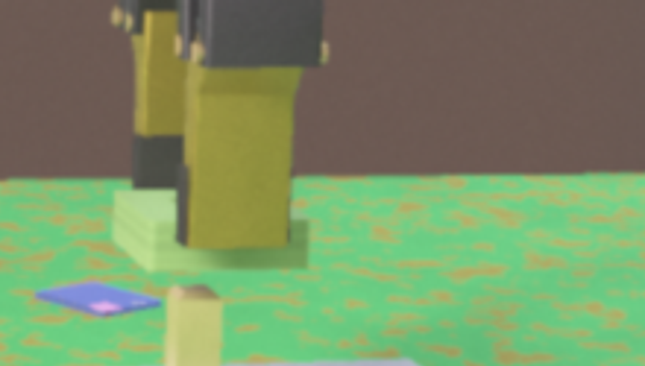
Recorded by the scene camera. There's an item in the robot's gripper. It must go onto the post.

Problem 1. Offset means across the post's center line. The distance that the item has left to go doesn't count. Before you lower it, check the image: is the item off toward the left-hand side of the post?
No
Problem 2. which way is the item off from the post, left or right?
right
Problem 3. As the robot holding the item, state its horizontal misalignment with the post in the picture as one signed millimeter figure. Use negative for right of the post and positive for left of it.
-3 mm
